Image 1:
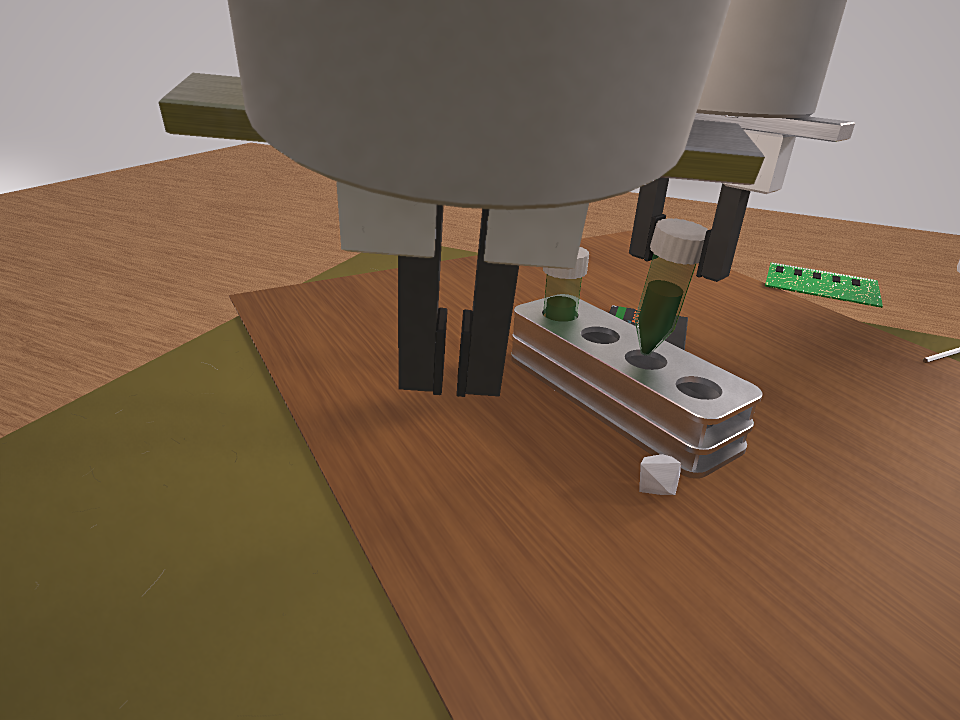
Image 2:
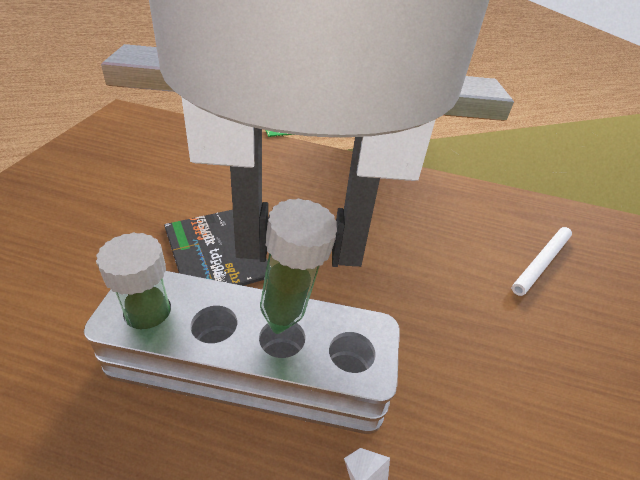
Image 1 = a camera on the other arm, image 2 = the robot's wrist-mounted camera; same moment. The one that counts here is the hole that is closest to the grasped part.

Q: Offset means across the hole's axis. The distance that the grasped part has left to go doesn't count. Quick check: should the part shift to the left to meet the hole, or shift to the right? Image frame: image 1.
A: It should shift to the right.
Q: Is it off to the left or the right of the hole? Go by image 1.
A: left
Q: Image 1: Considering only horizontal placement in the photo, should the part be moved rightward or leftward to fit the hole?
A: It should be moved rightward.
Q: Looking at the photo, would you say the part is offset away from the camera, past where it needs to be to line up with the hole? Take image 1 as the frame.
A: Yes
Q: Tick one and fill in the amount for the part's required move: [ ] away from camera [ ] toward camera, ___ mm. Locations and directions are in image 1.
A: Toward camera, 4.0 mm
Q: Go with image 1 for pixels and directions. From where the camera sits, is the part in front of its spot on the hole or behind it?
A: behind
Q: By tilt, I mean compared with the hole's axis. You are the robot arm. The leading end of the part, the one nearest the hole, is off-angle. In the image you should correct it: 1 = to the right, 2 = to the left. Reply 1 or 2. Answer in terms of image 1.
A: 1
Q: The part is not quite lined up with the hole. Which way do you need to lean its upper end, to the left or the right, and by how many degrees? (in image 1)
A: To the left, 6°
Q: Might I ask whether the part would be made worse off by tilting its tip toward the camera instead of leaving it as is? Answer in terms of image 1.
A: No
